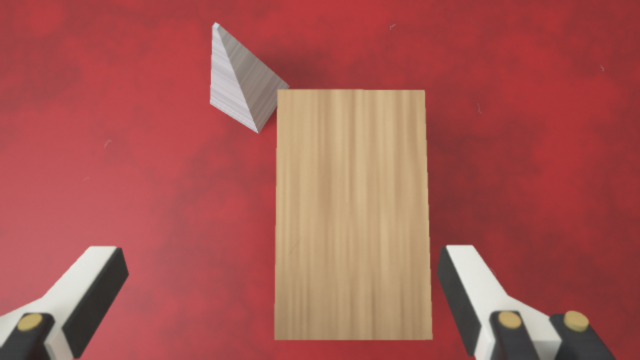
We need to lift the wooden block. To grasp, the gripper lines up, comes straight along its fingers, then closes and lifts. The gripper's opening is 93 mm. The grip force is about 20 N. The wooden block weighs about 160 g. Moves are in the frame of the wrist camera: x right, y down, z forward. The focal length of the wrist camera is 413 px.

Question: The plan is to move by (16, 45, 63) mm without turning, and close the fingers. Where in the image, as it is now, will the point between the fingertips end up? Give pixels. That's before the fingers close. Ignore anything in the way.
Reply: (330, 334)

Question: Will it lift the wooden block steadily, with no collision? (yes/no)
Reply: no

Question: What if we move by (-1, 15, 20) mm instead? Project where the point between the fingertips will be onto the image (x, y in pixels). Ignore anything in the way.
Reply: (284, 293)

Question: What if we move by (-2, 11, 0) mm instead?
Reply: (275, 298)

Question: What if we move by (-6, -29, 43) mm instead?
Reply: (276, 167)

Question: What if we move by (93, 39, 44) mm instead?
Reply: (523, 335)
